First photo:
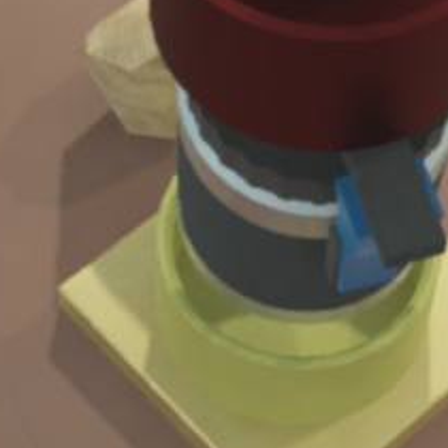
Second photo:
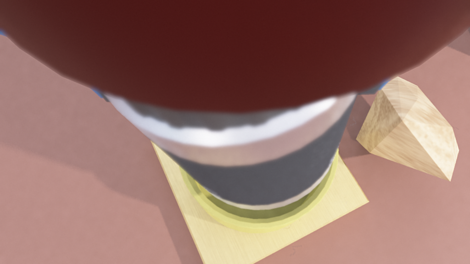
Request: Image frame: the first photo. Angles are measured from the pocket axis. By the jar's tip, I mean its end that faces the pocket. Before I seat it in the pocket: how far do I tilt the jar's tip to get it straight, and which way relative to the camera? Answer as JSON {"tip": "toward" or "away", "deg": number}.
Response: {"tip": "toward", "deg": 8}

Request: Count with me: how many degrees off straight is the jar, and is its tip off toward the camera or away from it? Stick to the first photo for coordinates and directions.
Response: 8 degrees, away from the camera.

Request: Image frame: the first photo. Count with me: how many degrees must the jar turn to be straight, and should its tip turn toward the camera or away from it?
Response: 8 degrees, toward the camera.
